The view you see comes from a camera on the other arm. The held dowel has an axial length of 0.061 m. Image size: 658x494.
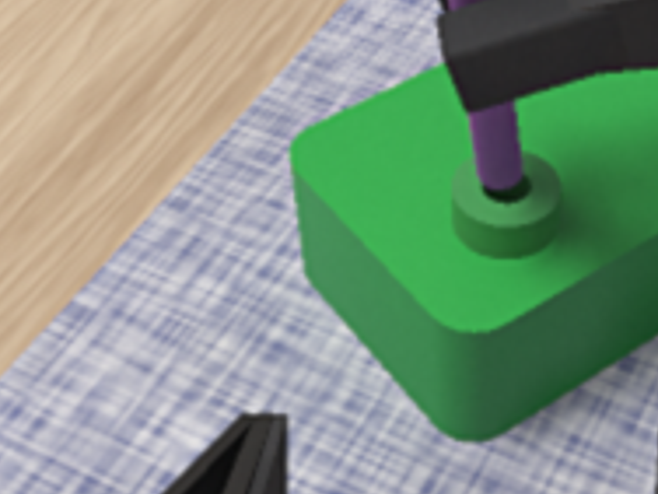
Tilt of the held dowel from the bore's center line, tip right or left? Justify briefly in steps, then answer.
Tip at (500, 170)
10 mm back along its center line: (495, 133)
If it were straight, that would be at (500, 127)
The difference has a component of 5.8 px left
At about 5.98 px/mm, that's 5.8 / 5.98 = 1.0 mm
Its tail end leans asin(1.0 / 10) = 6° that way, so its tip points right
So: right
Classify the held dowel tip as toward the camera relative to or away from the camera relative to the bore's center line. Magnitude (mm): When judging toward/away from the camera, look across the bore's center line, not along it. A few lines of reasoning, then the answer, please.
Tip at (500, 170), bore at (506, 186)
Gap along the axis ≈ 2.9 mm
Pushed straight in, it lands at (499, 181)
Its miss has a component of 4.0 px away from the camera
Scale that way ≈ 4.07 px/mm
Offset = 4.0 / 4.07 = 1.0 mm
So: away, 1.0 mm
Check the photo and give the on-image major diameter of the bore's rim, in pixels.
51 px
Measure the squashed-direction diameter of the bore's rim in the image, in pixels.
36 px
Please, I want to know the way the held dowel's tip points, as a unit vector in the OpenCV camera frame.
[0.11, 0.64, 0.76]
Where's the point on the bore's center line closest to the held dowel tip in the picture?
(506, 174)
